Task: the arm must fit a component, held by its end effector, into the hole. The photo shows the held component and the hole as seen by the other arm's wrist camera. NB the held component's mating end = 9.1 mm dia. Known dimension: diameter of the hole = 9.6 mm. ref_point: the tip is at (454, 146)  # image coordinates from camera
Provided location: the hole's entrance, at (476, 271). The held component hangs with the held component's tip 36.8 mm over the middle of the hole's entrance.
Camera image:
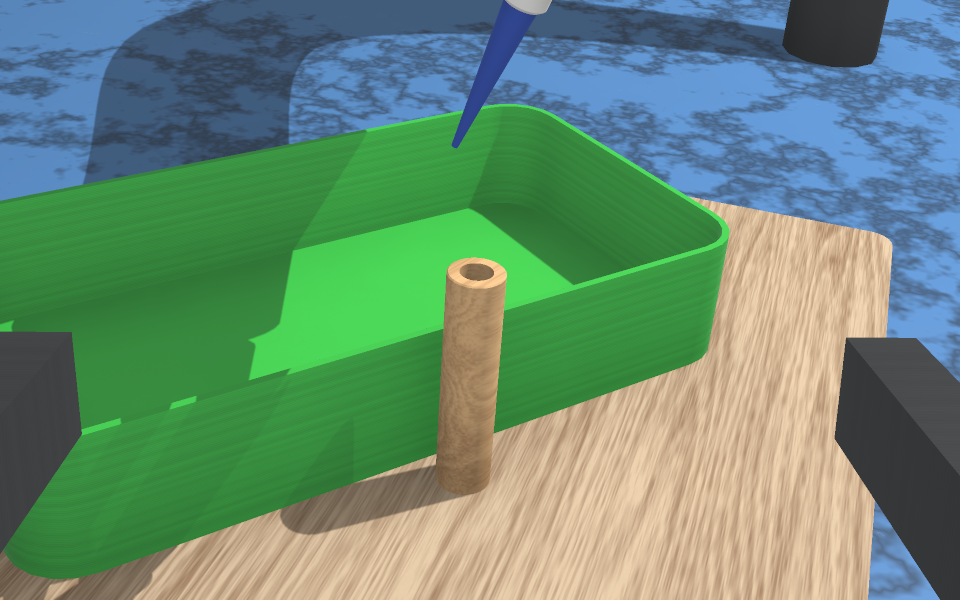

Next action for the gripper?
Tilt the component's back end 19° left and 7° to the far side, pivoting on its tip. Shift the component 8.0 mm right and 1.2 mm to the near side. Then push it straight in.
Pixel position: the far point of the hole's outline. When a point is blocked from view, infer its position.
(477, 263)
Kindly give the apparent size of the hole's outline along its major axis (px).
35 px
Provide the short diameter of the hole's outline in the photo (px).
17 px
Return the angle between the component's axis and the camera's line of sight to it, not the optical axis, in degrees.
60°
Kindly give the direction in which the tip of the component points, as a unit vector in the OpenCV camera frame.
[-0.38, 0.72, 0.58]
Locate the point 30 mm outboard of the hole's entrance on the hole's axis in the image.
(483, 173)
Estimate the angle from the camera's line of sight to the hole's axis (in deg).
60°
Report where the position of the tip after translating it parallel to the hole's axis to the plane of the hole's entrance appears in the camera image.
(447, 267)
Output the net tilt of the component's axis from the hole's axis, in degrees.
20°
